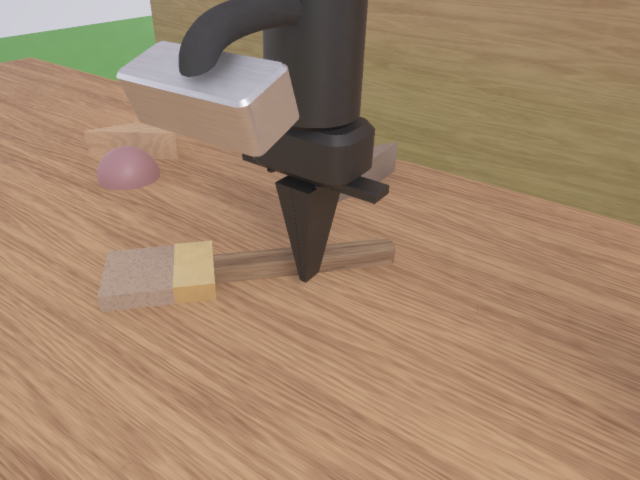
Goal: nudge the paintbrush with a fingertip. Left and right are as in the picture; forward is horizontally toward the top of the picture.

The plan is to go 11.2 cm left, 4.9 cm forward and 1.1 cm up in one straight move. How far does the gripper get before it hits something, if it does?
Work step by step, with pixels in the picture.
Path of the gripper's tip: [309, 277] to [159, 222]
Height above the table: 0.8 cm to 1.9 cm
After 1.5 cm, a finger hits the paintbrush at [293, 261].
Answer: About 1.5 cm
